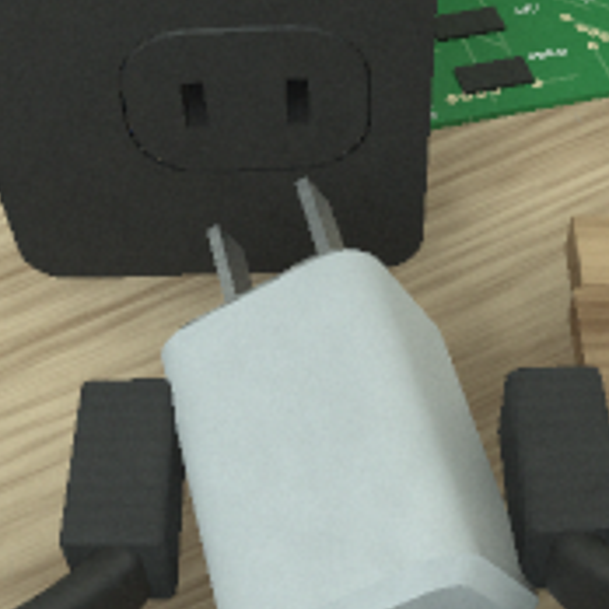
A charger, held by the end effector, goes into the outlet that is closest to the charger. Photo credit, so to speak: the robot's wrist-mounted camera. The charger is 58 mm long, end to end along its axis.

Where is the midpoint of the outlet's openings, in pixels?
[245, 103]
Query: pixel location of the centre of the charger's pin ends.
[267, 214]
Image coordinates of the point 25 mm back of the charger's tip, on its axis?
[316, 380]
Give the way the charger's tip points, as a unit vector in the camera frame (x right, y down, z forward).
[-0.26, -0.78, 0.57]
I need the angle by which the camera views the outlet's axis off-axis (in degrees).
44.1
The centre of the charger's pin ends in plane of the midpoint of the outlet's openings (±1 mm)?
No
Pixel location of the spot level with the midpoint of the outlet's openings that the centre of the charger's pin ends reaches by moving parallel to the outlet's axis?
[268, 162]
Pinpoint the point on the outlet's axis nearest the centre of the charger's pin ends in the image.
[243, 155]
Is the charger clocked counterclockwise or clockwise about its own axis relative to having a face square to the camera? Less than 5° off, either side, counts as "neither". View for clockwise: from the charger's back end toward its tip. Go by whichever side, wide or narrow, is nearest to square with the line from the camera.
Counterclockwise
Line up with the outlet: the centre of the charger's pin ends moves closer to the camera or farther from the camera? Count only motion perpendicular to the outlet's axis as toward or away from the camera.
Closer
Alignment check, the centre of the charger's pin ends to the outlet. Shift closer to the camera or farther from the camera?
Closer
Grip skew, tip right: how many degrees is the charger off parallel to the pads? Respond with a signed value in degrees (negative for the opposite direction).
-13.4
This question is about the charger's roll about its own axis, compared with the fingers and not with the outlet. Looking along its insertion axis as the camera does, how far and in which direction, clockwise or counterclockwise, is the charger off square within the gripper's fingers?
It's 25.3° counterclockwise off square in the fingers.
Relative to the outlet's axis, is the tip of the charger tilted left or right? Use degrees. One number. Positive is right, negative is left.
-13.5
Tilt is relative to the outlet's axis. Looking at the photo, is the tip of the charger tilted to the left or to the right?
To the left.
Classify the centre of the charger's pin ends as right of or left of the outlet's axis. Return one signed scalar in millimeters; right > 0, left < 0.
3.1
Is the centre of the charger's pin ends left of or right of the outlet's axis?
Right
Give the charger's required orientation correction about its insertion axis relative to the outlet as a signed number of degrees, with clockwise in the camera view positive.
25.4°
